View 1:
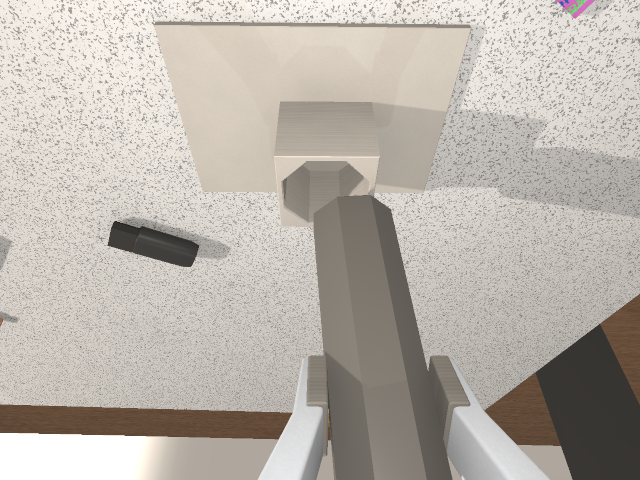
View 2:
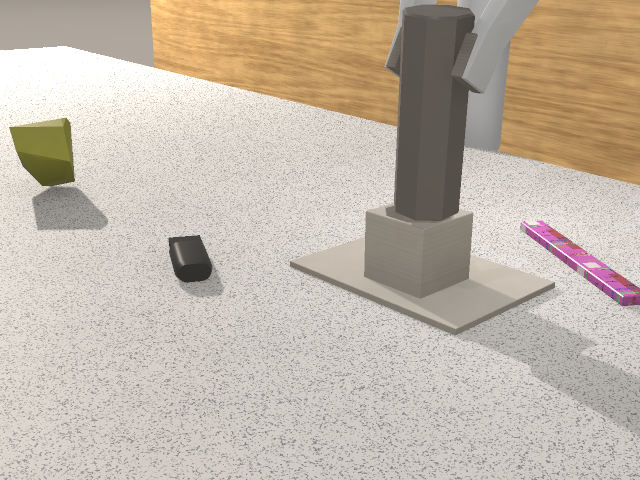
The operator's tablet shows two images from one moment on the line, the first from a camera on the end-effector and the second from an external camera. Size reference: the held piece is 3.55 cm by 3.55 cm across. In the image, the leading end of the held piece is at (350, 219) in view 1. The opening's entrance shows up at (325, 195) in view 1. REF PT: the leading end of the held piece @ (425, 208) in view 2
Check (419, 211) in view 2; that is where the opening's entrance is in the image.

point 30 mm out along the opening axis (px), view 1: (326, 245)
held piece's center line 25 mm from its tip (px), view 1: (357, 264)
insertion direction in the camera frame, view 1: [0.00, -0.78, 0.63]
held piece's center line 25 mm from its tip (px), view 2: (428, 167)
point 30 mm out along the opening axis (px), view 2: (421, 162)
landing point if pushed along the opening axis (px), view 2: (425, 219)
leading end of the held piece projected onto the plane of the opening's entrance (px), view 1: (350, 209)
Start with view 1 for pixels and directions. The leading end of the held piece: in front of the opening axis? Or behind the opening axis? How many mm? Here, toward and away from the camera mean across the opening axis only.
behind, 10 mm
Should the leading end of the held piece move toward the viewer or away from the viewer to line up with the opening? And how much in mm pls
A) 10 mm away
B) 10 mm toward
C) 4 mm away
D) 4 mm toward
B
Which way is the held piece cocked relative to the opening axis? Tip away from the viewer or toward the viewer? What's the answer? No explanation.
toward
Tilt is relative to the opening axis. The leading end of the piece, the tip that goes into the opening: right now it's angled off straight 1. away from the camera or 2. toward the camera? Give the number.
2
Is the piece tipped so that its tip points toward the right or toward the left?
Its tip points toward the left.
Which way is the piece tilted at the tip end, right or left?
Left
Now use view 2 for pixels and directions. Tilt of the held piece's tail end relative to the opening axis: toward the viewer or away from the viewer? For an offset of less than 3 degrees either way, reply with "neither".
toward
